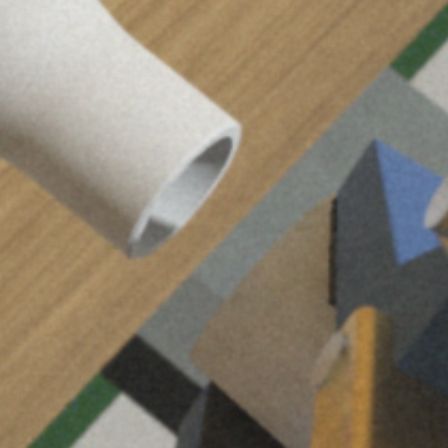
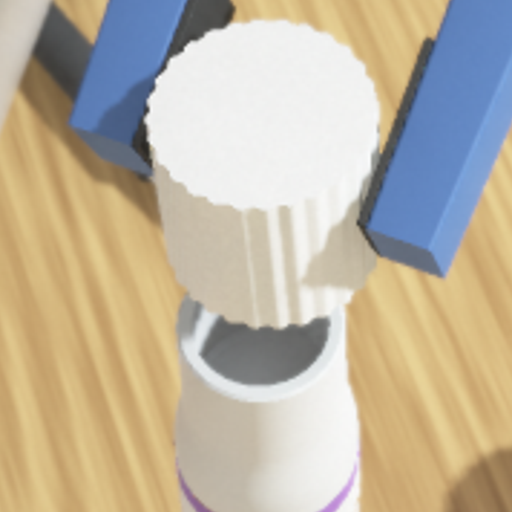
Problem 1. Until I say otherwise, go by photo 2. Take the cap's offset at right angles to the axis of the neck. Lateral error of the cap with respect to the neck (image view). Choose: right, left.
Right

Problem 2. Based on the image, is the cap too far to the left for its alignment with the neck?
No

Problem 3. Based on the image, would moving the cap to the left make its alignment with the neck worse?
No

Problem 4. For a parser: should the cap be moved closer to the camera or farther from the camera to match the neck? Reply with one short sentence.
It should be moved closer to the camera.

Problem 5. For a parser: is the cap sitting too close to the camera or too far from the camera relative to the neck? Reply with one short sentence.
It is too far from the camera.

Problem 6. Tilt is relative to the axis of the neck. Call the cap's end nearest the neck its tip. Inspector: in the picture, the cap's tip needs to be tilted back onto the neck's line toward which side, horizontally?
Left

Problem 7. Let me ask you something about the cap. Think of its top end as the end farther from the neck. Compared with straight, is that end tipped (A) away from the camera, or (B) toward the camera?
A
